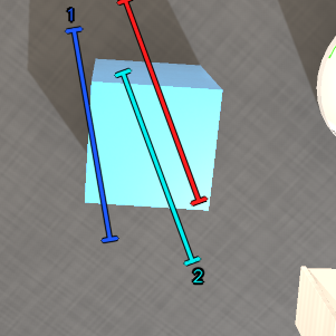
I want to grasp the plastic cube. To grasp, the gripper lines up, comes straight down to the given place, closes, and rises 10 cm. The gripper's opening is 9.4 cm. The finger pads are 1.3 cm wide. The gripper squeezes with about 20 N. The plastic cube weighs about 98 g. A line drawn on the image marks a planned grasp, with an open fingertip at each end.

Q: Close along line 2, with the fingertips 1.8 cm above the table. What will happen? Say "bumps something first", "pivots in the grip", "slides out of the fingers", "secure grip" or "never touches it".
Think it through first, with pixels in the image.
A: Open fingertips: (122, 72) and (192, 261)
Way in: a finger hits the plastic cube at (137, 84).
Answer: bumps something first
